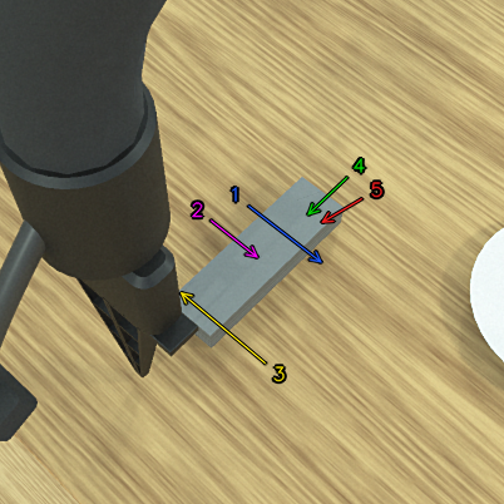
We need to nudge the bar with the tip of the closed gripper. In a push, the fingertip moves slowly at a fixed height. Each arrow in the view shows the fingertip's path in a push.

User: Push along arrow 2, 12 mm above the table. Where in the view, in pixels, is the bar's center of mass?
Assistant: (258, 259)

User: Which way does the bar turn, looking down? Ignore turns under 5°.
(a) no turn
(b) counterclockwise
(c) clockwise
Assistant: a
